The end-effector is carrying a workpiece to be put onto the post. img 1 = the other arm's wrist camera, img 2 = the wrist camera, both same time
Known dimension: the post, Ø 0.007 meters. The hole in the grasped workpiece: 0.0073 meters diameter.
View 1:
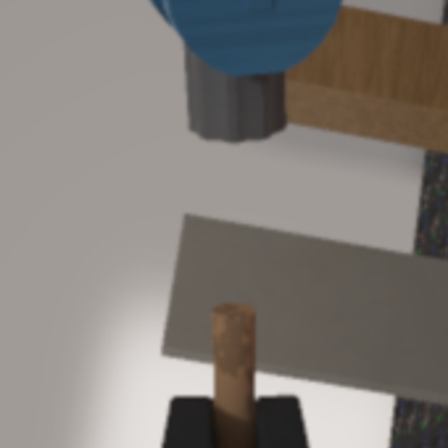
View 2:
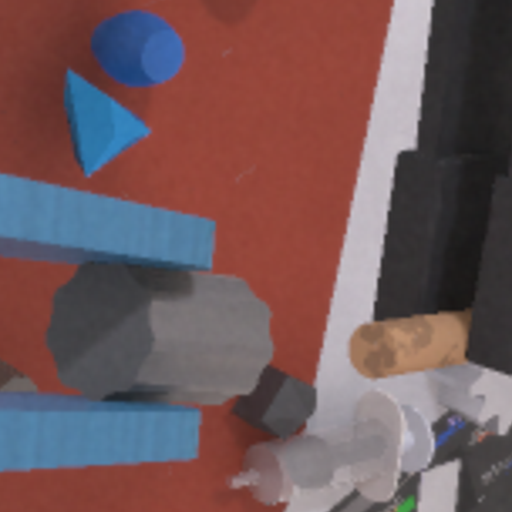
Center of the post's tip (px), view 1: [234, 310]
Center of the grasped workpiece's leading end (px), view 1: [237, 128]
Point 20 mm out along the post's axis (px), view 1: [232, 185]
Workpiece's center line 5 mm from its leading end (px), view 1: [236, 92]
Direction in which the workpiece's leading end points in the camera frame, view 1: [0.03, 0.84, 0.55]
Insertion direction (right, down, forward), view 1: [0.01, 0.91, 0.42]
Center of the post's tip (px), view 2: [372, 350]
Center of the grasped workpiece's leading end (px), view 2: [221, 339]
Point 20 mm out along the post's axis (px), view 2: [272, 365]
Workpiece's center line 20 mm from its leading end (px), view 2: [102, 330]
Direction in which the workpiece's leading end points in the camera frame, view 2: [0.65, 0.06, 0.75]
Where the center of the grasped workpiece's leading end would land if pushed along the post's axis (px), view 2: [372, 320]
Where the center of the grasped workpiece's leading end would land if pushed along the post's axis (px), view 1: [239, 318]

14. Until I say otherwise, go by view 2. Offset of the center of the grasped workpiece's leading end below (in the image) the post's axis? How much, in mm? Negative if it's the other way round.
-3.7

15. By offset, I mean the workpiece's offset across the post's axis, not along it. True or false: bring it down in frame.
True

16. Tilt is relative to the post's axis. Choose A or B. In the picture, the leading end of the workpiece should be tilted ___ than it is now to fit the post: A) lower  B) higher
B

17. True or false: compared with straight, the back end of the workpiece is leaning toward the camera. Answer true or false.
true

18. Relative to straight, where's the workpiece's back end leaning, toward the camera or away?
It's leaning toward the camera.

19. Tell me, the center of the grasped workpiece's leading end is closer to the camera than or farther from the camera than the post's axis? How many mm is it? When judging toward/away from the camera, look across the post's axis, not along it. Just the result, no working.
Closer, 0.7 mm
